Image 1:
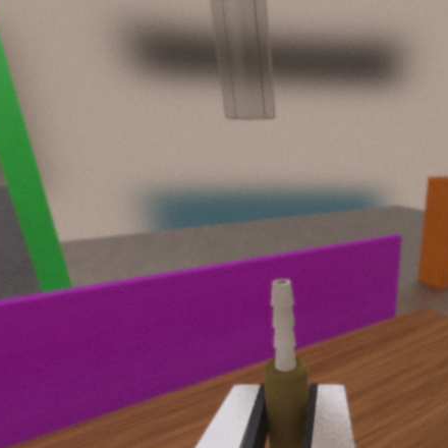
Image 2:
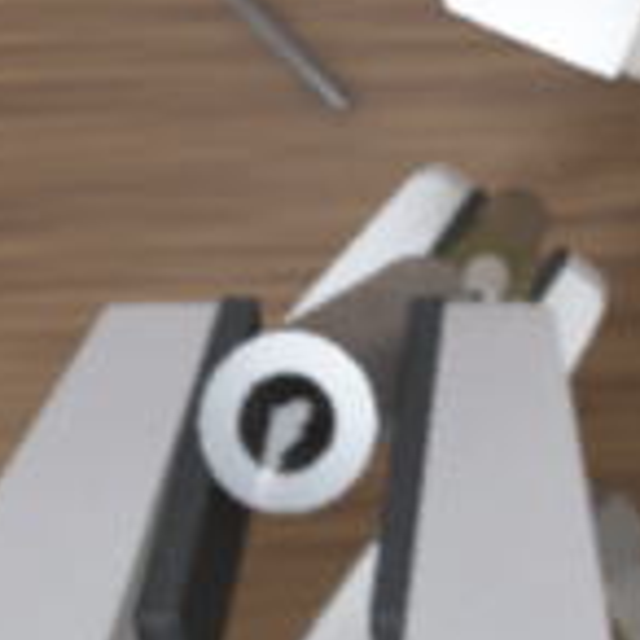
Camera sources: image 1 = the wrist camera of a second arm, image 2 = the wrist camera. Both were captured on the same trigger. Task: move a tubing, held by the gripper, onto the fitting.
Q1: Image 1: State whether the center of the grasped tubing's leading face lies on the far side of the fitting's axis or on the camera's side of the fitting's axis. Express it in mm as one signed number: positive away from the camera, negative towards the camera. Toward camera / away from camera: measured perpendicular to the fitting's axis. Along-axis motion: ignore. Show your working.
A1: Leading end at (250, 118), fitting at (281, 282)
Gap along the axis ≈ 29.6 mm
Pushed straight on, it lands at (262, 280)
Its miss has a component of 3.1 px away from the camera
Scale that way ≈ 1.67 px/mm
Offset = 3.1 / 1.67 = 1.9 mm
So: 1.9

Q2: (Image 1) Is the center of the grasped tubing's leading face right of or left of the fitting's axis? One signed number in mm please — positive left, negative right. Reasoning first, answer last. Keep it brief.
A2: Leading end at (250, 118), fitting at (281, 282)
Gap along the axis ≈ 29.6 mm
Pushed straight on, it lands at (262, 280)
Its miss has a component of 18.6 px left
Scale that way ≈ 5.0 px/mm
Offset = 18.6 / 5.0 = 3.7 mm
So: 3.7
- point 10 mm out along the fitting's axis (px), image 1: (278, 233)
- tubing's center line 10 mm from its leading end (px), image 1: (243, 50)
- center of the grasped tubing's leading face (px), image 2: (417, 308)
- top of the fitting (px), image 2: (475, 300)
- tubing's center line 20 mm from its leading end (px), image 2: (377, 342)
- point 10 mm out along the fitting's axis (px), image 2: (468, 315)
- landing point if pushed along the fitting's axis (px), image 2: (447, 267)

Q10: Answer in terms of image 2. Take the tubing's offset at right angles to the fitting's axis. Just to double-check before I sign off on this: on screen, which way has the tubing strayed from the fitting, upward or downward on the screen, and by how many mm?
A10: Upward, 3.2 mm
